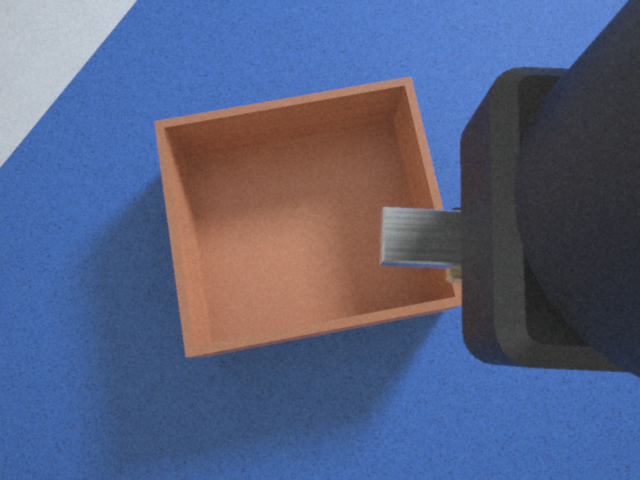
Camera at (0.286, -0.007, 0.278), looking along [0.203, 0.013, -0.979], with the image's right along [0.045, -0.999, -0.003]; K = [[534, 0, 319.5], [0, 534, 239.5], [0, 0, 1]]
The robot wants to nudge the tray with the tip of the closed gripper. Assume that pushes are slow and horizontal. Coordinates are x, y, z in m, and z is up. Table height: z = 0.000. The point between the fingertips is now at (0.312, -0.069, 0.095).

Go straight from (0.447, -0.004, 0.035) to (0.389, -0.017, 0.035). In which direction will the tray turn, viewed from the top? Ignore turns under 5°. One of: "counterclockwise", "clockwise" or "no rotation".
clockwise
